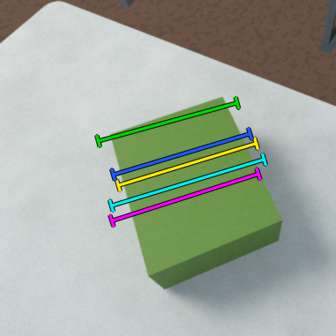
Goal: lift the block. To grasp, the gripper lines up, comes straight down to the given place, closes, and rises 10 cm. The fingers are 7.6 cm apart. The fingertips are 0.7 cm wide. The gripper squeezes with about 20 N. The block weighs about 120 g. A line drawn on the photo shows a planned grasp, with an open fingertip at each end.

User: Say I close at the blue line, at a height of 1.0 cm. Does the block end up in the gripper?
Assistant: Yes
